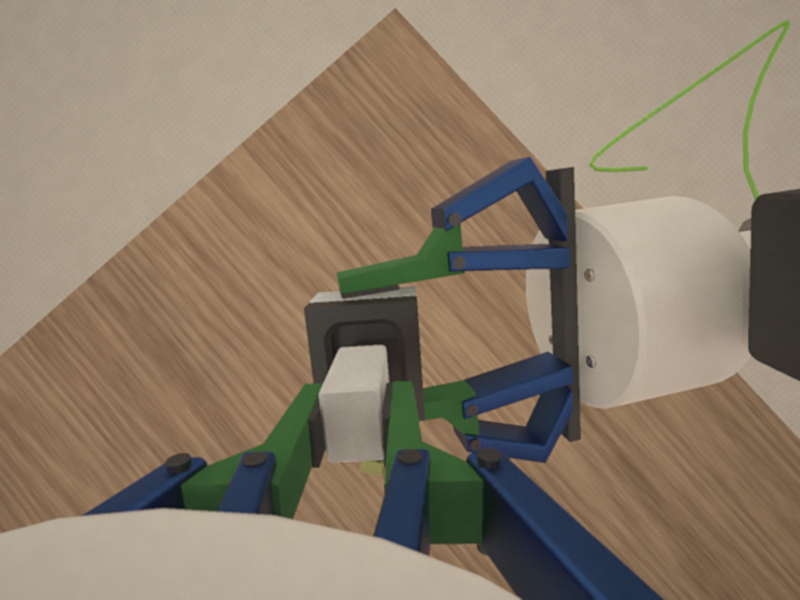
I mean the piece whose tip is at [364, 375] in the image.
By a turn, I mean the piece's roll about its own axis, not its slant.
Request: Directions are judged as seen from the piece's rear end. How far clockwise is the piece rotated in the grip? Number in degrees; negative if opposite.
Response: -2.4
